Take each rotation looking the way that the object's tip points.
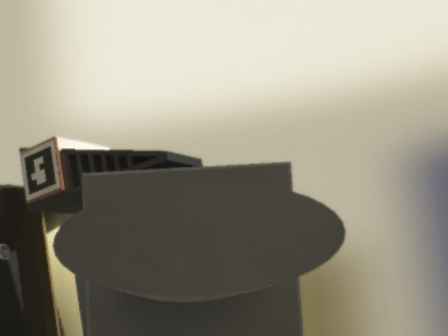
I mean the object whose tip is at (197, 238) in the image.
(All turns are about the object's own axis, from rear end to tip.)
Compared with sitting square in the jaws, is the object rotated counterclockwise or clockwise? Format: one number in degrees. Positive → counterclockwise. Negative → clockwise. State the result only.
7
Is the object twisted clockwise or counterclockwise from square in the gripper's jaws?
counterclockwise
